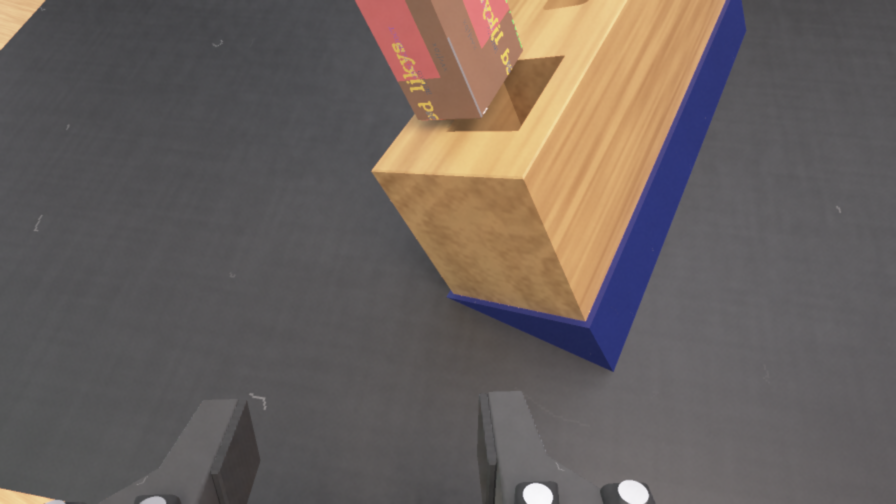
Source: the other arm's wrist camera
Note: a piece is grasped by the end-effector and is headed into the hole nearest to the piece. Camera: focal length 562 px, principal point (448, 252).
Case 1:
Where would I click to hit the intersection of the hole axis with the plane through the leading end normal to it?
(502, 84)

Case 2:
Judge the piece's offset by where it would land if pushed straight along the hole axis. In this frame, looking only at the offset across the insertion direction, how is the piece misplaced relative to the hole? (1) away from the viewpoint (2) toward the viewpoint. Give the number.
1

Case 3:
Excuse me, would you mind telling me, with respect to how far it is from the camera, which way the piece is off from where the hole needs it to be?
Too far from the camera

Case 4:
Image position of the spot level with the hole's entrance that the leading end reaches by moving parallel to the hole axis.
(476, 96)

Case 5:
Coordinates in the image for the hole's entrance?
(505, 93)

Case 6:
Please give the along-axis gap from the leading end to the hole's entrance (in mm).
3.3 mm

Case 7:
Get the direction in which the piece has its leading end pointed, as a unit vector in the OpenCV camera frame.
[0.38, 0.64, 0.67]

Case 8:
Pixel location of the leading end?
(472, 87)

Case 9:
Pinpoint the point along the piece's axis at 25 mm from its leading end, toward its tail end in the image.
(439, 10)

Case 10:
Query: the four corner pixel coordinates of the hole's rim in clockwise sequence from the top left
(495, 62), (565, 55), (518, 131), (446, 131)
